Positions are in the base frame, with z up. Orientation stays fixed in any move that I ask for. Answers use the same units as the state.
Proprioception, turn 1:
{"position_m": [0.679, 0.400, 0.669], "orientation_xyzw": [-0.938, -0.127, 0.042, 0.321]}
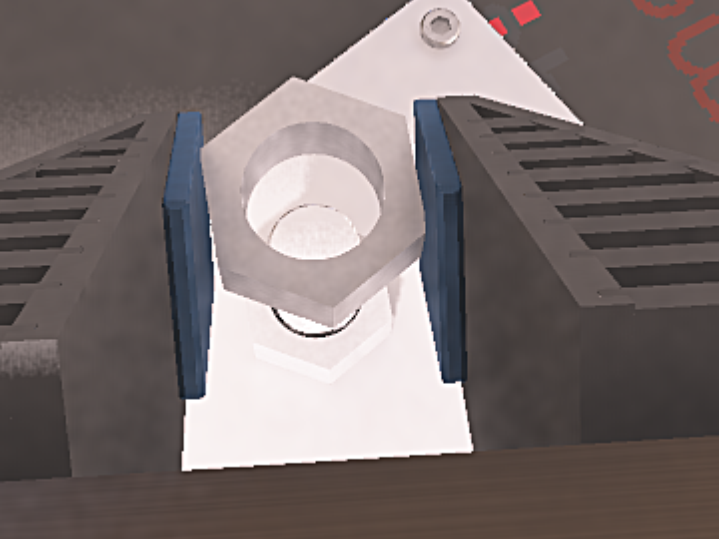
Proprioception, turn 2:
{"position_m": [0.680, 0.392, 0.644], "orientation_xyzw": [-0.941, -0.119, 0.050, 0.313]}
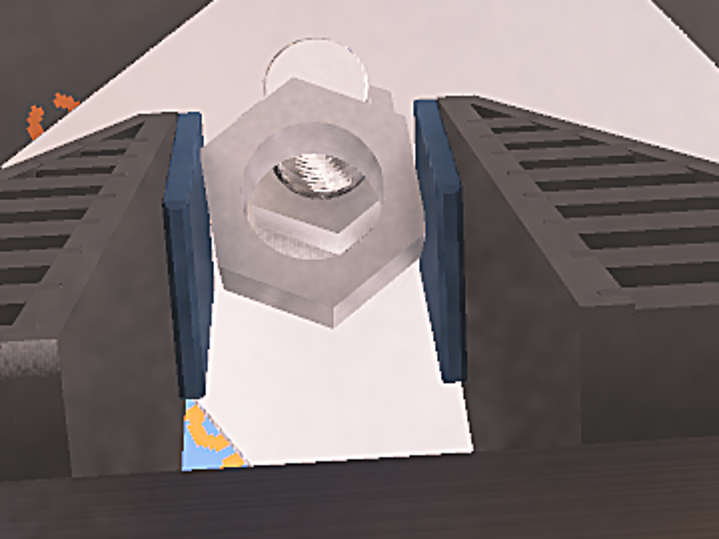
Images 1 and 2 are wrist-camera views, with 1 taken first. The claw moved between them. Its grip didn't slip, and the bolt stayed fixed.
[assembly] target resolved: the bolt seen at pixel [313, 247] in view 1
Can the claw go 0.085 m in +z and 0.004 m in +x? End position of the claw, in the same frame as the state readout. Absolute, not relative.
[0.684, 0.392, 0.729]
